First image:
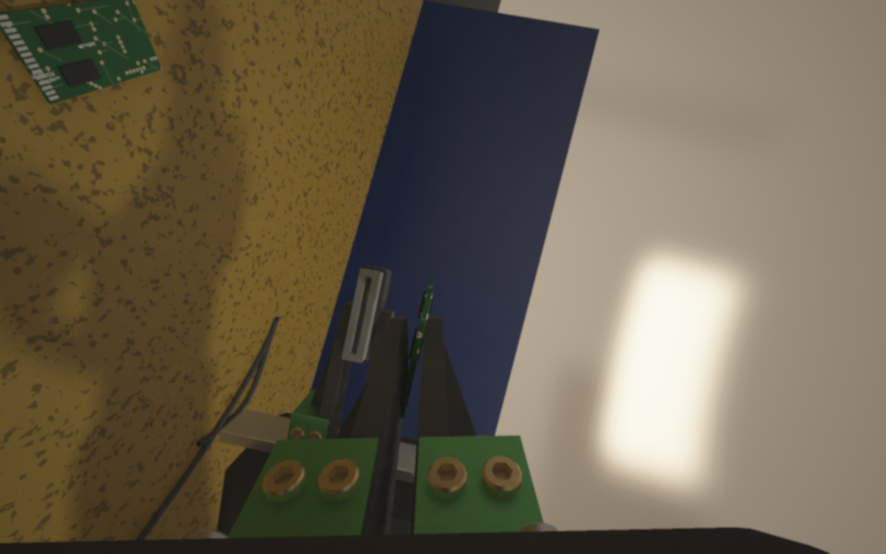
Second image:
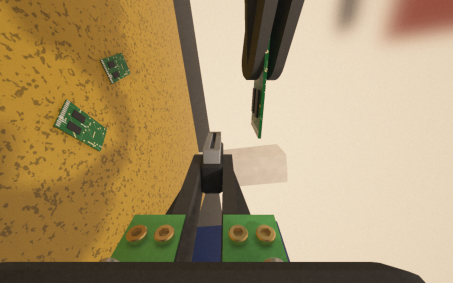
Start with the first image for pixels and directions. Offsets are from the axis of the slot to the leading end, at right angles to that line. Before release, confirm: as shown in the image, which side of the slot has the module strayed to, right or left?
Right

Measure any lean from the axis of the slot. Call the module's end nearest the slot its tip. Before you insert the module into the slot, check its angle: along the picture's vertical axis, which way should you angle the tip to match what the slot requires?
Down

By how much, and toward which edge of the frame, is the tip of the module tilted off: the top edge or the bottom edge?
3° toward the top edge

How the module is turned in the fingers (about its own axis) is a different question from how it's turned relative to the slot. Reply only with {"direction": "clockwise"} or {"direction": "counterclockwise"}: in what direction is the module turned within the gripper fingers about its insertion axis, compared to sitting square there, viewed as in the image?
{"direction": "clockwise"}

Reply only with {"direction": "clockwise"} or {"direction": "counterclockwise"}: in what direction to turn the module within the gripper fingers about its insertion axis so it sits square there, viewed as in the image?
{"direction": "counterclockwise"}
